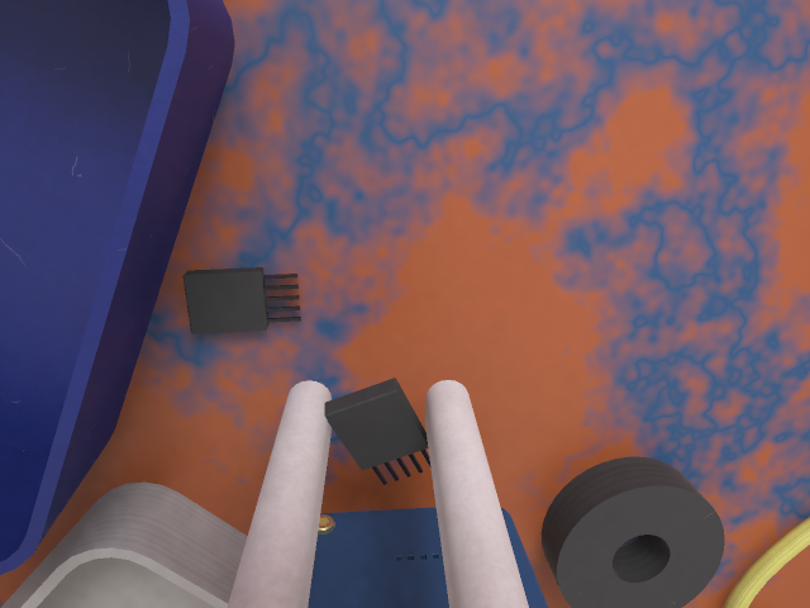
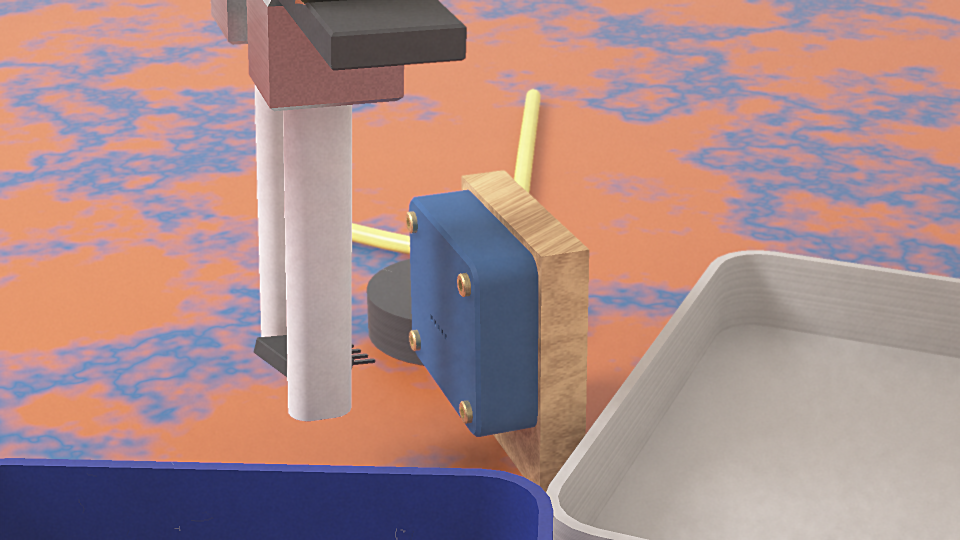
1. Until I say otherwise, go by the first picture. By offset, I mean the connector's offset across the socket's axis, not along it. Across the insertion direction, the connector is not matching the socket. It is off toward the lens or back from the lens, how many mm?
Back from the lens, 1 mm.

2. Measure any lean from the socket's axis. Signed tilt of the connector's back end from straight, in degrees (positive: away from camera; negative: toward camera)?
-20°

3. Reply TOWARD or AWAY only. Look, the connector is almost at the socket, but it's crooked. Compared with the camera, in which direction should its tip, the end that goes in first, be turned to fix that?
TOWARD

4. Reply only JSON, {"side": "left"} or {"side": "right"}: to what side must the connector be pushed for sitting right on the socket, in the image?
{"side": "right"}

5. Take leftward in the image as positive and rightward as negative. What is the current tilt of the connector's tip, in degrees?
-21°

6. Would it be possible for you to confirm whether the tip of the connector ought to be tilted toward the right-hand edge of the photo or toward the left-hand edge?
It ought to be tilted toward the left-hand edge.

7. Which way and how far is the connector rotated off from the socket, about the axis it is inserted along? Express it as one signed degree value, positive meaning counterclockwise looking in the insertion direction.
-4°

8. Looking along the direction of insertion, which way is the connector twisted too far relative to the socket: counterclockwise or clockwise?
clockwise
